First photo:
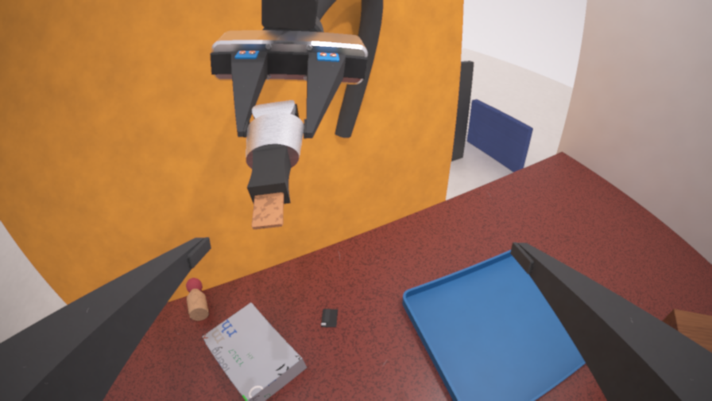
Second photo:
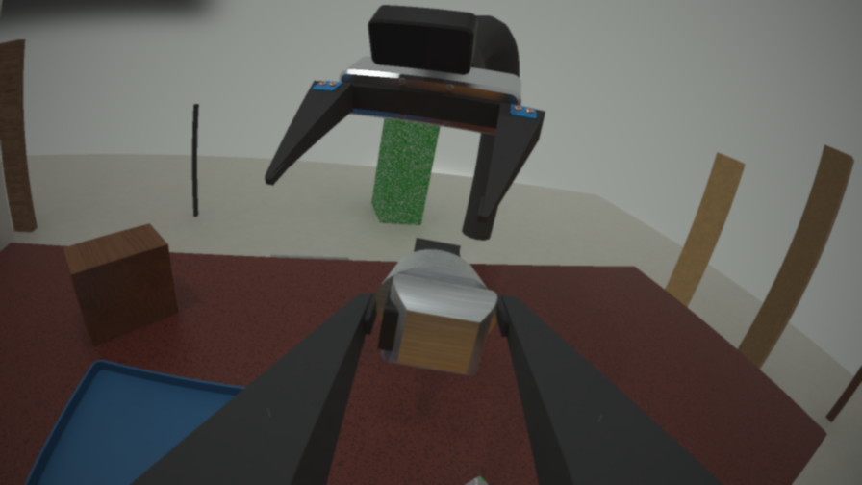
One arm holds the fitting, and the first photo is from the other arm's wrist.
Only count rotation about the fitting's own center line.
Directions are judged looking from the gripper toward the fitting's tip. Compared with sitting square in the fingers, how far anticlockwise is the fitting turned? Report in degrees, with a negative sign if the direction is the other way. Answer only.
-10
